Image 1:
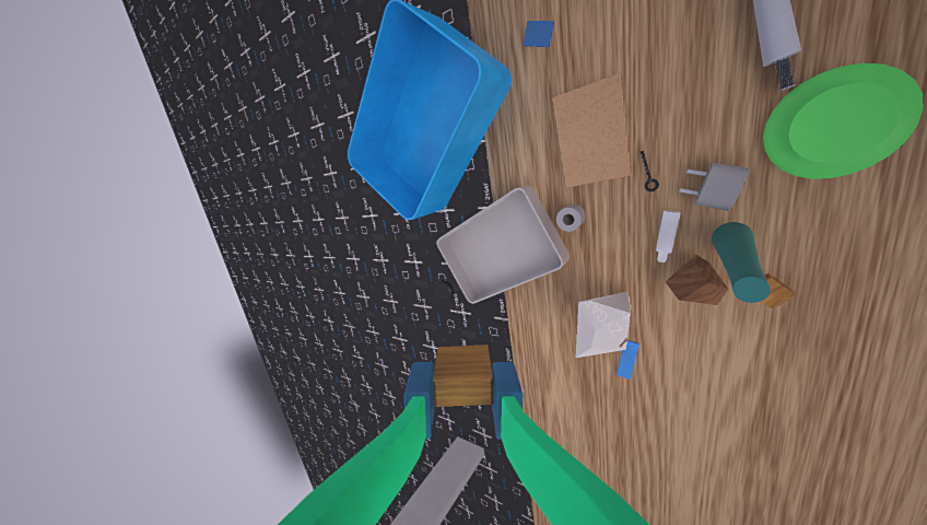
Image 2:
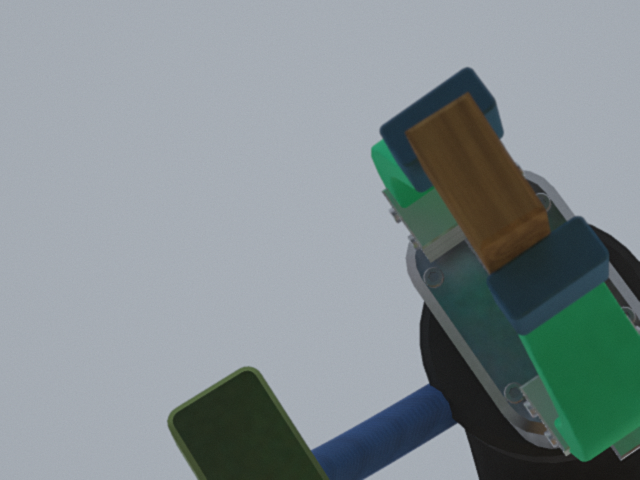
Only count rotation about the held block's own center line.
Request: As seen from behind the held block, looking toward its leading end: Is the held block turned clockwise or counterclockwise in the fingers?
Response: counterclockwise
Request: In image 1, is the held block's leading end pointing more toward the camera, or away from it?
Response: away
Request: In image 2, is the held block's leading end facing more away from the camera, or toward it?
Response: toward
